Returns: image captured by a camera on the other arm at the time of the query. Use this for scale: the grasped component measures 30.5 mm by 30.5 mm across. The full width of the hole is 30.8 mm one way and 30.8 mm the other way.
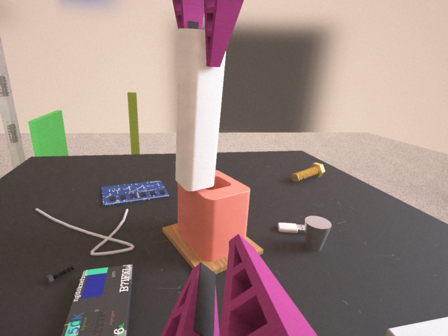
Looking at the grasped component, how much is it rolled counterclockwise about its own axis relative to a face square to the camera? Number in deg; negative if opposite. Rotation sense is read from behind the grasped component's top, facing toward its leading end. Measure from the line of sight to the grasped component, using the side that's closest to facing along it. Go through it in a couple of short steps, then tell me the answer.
Across its leading end, its midline runs from (180, 185) to (208, 178)
Square to the camera, that would run from (178, 181) to (210, 182)
So it's rolled about 30° counterclockwise
So: +30

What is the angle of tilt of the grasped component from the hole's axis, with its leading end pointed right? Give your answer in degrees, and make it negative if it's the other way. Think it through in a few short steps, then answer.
Leading end at (194, 181)
50 mm back along its center line: (197, 132)
If it were straight, that would be at (195, 130)
The difference has a component of 2.1 px right
At about 1.12 px/mm, that's 2.1 / 1.12 = 1.9 mm
Its top leans asin(1.9 / 50) = 2° that way, so its leading end points left
So: -2

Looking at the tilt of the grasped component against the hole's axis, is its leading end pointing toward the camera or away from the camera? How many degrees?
6° away
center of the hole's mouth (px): (212, 182)
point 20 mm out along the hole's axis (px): (213, 163)
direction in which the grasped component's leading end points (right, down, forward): [-0.09, 0.90, 0.42]
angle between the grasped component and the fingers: 0°
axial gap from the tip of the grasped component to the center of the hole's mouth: 5.0 mm
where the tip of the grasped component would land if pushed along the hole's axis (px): (194, 186)
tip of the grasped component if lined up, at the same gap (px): (212, 178)
